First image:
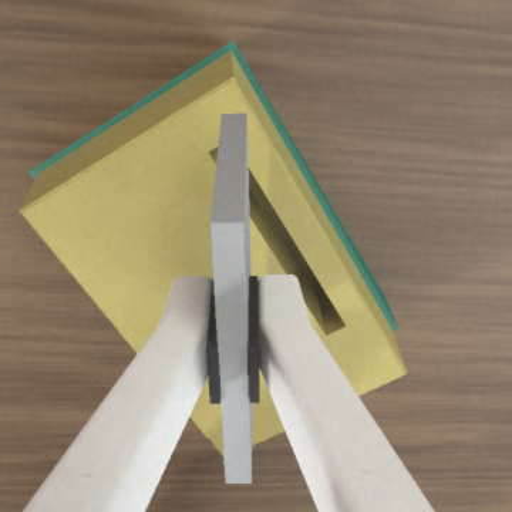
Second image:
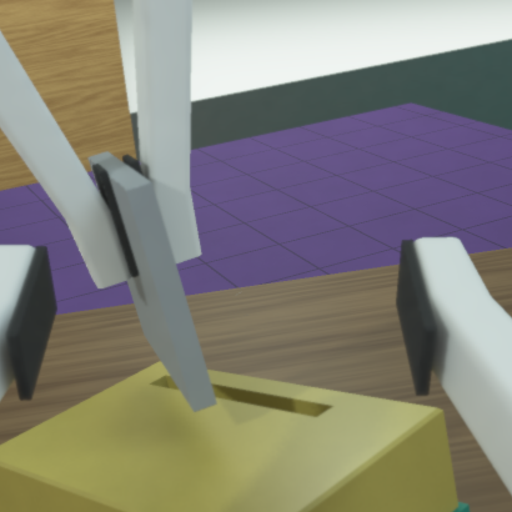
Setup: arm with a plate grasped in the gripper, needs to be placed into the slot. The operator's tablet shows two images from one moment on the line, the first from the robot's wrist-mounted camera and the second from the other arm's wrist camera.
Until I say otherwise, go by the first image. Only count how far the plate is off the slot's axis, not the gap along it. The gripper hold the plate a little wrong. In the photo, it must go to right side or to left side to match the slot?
Right side
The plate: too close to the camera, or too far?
Too close
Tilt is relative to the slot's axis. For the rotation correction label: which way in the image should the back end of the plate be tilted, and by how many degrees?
Right, 3°
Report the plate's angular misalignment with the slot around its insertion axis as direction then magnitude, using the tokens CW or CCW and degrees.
CW 29
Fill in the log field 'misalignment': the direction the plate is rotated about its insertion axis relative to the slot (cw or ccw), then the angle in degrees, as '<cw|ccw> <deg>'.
cw 29
